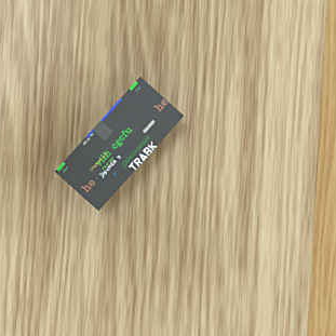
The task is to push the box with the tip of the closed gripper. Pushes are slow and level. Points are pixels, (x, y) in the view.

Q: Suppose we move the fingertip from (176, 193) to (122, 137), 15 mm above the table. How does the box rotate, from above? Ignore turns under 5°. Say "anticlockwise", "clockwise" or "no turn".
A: anticlockwise
